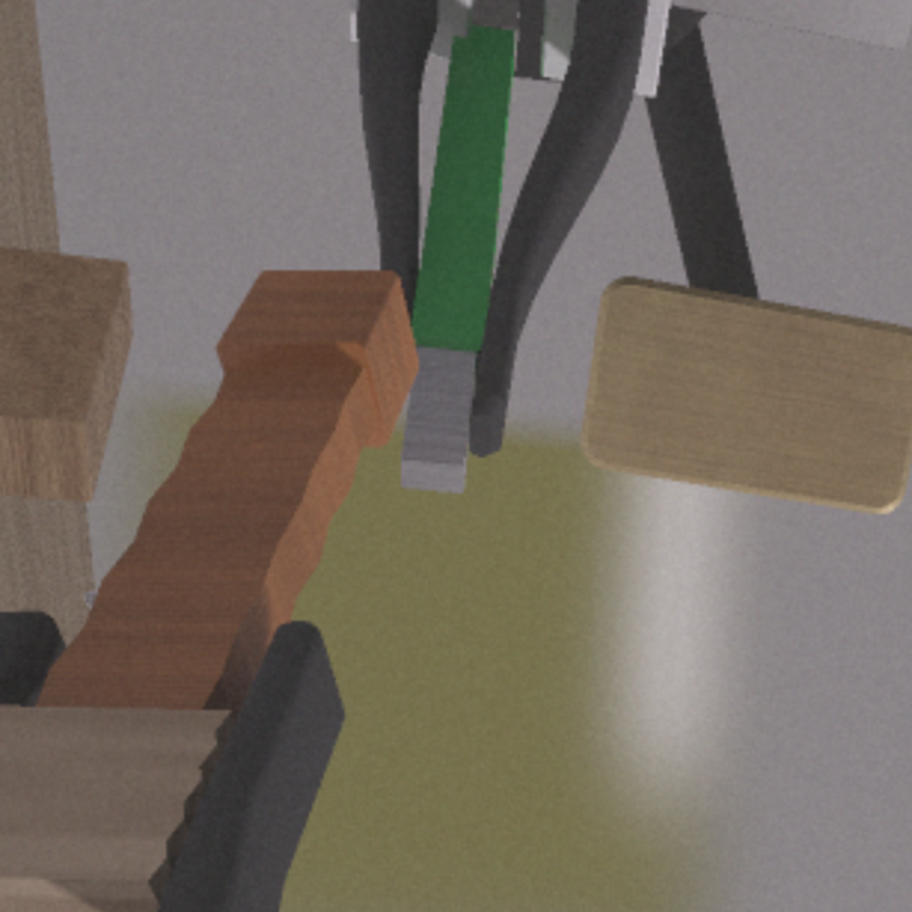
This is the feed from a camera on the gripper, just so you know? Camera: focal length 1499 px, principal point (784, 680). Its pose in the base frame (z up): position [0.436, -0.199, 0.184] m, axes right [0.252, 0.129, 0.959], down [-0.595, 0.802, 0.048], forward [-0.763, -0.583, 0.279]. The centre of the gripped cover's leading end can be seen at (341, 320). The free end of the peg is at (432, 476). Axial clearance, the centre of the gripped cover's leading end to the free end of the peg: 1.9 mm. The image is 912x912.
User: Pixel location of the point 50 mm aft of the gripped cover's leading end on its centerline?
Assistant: (160, 680)
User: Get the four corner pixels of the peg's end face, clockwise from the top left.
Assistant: (400, 459), (464, 465), (463, 493), (400, 487)
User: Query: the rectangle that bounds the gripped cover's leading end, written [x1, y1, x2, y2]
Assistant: [257, 268, 421, 370]
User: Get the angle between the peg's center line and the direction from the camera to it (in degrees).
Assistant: 46°
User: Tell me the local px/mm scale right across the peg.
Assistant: 9.3
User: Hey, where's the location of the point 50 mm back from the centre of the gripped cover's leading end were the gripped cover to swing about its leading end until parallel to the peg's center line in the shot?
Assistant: (261, 743)
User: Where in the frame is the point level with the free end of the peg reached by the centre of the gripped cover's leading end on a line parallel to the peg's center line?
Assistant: (344, 307)
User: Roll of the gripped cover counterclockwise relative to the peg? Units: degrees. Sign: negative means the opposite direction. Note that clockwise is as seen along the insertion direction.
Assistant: +13
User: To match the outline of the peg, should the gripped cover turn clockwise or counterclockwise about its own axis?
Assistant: Clockwise
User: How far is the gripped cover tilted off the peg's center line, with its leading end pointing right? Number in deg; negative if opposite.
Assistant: +9
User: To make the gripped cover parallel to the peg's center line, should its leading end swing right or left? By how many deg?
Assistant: Left, 9°
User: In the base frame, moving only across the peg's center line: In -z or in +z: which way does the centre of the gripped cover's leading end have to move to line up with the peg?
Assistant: +z
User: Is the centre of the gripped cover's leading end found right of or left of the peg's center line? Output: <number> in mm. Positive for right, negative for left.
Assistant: -11.2
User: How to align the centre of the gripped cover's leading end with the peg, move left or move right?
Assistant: Right
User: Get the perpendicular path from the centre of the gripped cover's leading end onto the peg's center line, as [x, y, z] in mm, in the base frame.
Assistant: [-21.6, 0.8, 10.0]
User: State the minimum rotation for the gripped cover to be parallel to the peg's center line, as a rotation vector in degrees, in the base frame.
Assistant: [8, 1, 7]
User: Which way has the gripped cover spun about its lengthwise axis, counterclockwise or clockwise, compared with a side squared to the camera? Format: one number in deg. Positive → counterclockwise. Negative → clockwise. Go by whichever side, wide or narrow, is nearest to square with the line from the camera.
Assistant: +35
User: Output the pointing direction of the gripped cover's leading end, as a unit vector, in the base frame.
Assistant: [-0.11, -0.97, 0.22]
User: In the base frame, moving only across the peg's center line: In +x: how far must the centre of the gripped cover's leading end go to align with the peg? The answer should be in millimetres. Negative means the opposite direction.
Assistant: -21.6
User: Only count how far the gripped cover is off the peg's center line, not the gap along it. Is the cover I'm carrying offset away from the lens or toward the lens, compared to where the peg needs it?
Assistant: It's offset toward the lens.
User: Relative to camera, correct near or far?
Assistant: Far
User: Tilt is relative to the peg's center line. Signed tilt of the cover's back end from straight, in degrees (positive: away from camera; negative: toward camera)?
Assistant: -6°
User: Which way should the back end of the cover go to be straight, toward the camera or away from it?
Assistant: Away from the camera, by 6°.
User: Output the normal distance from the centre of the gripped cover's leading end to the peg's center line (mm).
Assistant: 23.8 mm
